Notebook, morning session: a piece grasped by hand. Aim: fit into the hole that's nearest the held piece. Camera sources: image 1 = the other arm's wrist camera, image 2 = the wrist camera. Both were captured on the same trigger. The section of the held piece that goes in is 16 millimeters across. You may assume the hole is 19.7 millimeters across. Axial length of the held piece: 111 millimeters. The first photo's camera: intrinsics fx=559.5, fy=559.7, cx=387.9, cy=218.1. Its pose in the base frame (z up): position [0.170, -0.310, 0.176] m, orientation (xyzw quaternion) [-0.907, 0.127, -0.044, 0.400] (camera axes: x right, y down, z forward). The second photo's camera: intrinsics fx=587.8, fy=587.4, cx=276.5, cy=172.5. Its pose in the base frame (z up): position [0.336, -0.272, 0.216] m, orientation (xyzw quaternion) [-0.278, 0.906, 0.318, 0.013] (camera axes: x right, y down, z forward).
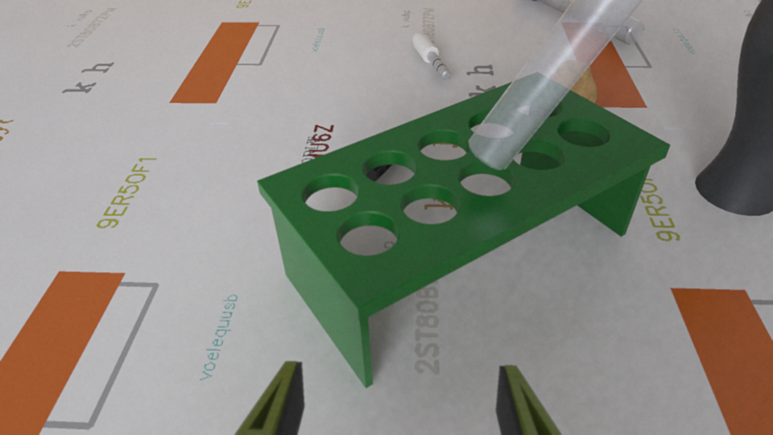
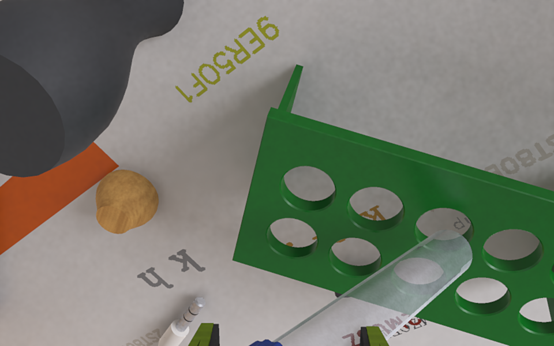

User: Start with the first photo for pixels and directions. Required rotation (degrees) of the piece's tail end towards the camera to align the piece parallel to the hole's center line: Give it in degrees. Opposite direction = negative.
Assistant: 14

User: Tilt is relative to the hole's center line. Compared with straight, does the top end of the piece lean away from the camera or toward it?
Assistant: away

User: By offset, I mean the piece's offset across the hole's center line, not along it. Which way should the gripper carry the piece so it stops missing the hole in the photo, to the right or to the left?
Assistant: It should carry it to the right.

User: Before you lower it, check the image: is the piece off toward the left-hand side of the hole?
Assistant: Yes

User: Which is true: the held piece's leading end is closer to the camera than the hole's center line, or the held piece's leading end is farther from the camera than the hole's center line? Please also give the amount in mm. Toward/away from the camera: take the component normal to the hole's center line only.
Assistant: 2 mm closer

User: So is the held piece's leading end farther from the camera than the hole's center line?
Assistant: no

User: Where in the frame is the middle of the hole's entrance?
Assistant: (486, 177)

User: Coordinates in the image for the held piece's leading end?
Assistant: (486, 155)

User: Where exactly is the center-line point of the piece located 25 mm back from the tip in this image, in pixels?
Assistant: (531, 97)

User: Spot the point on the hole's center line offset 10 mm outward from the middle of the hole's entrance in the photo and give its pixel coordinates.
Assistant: (489, 154)

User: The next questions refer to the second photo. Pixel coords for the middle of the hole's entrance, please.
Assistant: (443, 230)

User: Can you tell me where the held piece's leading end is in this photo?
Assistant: (450, 251)

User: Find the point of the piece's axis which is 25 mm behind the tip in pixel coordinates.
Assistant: (419, 275)

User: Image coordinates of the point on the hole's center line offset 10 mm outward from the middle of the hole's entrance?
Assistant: (444, 249)

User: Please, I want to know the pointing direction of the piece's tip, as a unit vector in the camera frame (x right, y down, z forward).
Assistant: [0.60, -0.19, 0.78]

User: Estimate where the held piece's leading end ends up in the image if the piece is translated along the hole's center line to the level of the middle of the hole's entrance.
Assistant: (449, 231)

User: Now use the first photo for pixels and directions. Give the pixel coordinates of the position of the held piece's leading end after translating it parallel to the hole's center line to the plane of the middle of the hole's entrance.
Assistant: (483, 179)
